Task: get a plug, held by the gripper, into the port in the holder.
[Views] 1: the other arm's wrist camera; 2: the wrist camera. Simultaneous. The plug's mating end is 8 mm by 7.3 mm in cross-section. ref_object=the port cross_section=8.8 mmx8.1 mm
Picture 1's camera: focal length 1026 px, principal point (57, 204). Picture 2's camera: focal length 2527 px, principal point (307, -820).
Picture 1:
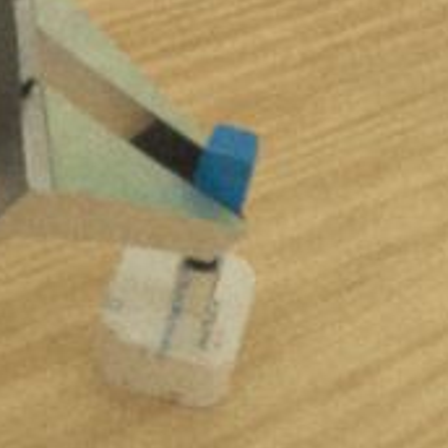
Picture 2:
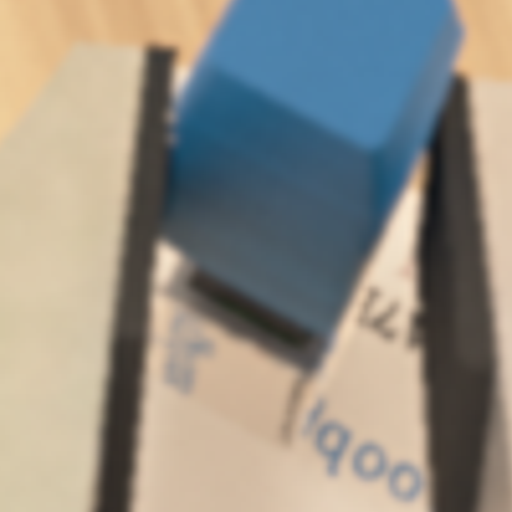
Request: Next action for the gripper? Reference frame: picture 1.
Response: It's lined up and straight, so push it straight in.
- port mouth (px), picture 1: (203, 257)
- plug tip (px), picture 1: (203, 256)
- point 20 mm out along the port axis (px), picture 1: (216, 203)
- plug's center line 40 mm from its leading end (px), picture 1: (232, 143)
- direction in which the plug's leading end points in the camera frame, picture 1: [-0.07, 0.69, 0.72]
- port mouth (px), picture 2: (272, 263)
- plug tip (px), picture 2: (271, 260)
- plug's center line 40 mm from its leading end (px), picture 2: (333, 27)
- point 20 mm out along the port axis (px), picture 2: (297, 158)
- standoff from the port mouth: 0 mm
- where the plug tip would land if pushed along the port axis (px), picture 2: (271, 261)
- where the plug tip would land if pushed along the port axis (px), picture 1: (203, 257)
